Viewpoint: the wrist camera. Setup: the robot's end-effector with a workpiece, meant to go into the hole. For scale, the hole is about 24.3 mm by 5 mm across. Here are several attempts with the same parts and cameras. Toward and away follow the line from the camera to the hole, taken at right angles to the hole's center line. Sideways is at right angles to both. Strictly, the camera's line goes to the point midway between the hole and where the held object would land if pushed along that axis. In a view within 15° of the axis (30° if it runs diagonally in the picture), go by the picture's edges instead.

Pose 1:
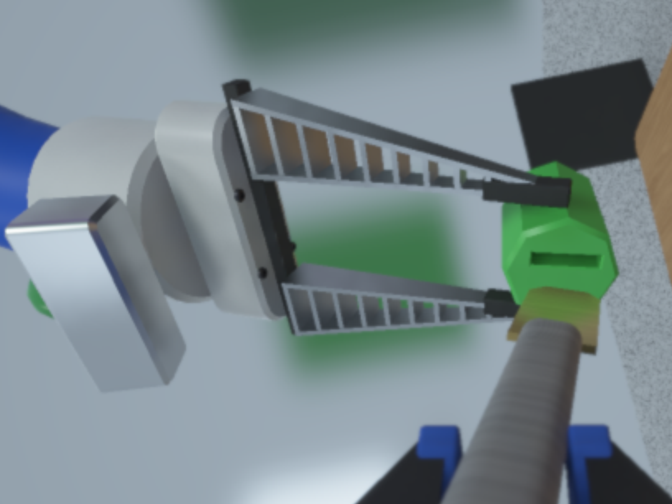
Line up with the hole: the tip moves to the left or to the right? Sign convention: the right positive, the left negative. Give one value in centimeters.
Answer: 0.2
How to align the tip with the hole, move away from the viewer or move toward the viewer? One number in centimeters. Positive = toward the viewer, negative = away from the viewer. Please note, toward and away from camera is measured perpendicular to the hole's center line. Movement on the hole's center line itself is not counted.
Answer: -0.1
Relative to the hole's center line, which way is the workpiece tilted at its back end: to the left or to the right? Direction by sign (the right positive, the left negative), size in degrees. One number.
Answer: -7
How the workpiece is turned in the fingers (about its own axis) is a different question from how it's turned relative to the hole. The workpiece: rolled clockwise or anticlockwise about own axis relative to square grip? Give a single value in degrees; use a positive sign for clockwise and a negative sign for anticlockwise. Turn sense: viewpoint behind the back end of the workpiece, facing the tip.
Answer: 7
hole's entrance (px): [566, 261]
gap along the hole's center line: 2.0 cm

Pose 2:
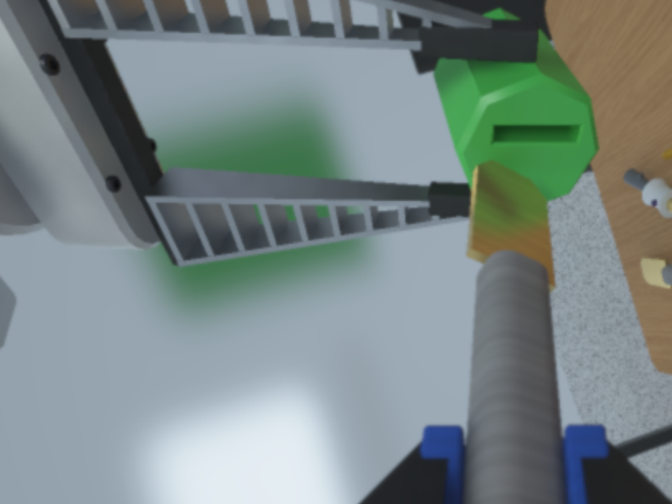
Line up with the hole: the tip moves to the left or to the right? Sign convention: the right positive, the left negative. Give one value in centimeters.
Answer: 1.1
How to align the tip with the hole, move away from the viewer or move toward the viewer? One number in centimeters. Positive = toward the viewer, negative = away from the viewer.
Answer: 0.5
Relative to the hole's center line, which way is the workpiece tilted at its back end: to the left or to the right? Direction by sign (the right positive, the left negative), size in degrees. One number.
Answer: -10
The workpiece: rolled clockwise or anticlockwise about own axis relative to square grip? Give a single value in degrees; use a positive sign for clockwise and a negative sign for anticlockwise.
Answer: 31
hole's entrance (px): [537, 135]
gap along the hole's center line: 0.2 cm

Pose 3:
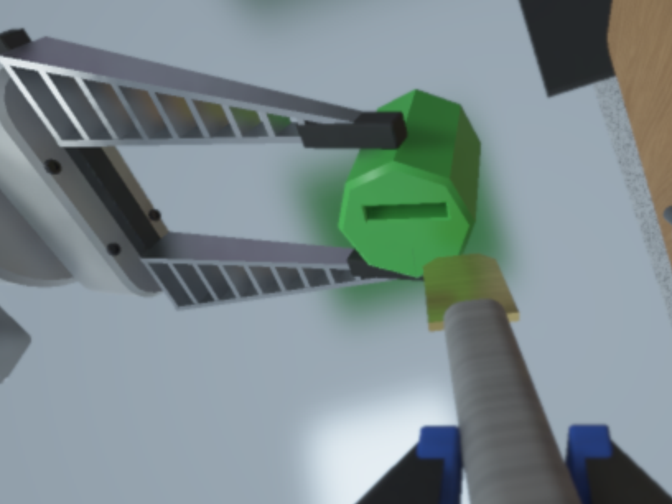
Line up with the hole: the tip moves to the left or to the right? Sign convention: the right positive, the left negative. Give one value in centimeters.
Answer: -1.7
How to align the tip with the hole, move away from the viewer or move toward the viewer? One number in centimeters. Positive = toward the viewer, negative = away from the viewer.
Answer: 1.0
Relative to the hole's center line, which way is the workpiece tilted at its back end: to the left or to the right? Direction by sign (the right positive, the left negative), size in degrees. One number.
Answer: 6
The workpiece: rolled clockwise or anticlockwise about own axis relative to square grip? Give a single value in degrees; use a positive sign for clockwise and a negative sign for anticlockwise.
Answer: -2
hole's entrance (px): [406, 212]
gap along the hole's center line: 0.3 cm

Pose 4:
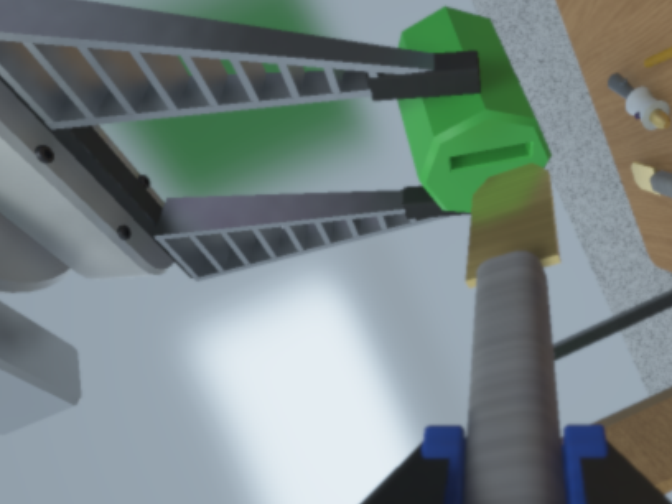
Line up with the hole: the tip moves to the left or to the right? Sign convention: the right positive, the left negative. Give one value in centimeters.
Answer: -0.4
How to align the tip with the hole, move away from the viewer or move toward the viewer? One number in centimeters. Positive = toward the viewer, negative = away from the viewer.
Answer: -0.2
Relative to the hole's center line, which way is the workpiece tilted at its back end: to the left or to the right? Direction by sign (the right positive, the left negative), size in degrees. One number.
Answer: -11
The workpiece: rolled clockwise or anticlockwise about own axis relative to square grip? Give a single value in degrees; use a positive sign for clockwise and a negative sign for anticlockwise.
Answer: -19
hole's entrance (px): [491, 157]
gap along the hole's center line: 1.0 cm

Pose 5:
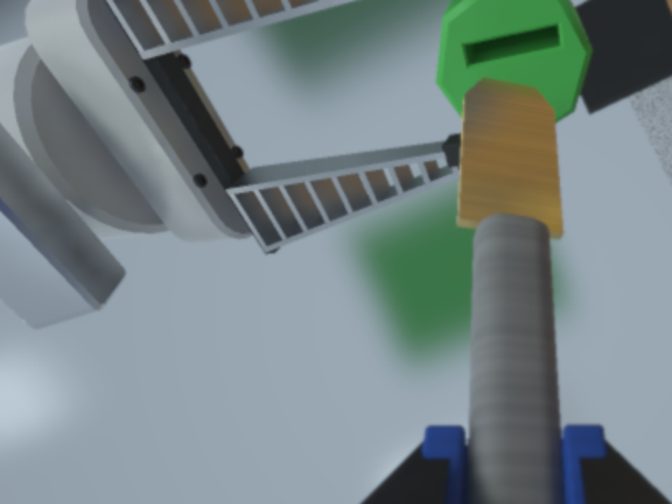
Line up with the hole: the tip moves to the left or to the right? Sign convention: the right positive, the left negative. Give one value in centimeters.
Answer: 0.1
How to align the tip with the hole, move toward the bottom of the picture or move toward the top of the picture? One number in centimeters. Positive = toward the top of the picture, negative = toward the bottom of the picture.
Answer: 0.5
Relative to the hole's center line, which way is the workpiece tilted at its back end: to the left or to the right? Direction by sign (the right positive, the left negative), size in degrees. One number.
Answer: 1
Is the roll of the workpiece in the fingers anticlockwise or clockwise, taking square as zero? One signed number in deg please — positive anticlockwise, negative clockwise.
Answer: -14
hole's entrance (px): [512, 46]
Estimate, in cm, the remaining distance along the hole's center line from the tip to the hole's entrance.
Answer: Hard to tell from nearly end-on: roughly 0.1 to 1.8 cm. A look from the side would help.

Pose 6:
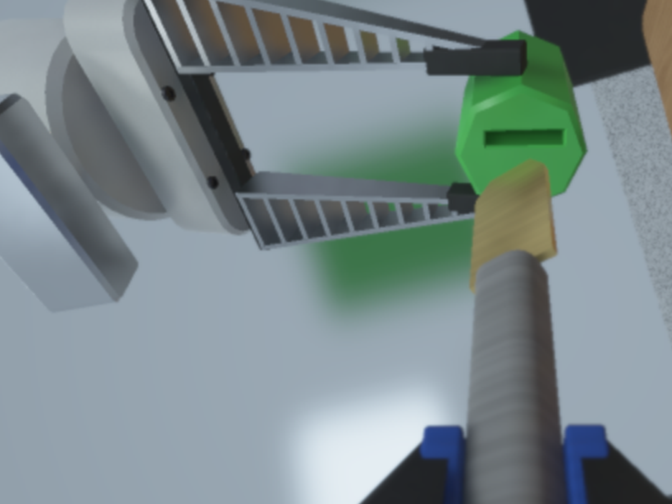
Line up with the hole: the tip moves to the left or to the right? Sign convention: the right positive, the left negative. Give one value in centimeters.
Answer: 0.4
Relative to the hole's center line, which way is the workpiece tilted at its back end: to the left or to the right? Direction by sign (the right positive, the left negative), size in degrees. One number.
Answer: 0
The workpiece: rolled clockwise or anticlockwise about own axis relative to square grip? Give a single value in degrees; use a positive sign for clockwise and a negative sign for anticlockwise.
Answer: -31
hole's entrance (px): [524, 138]
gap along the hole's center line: 2.0 cm
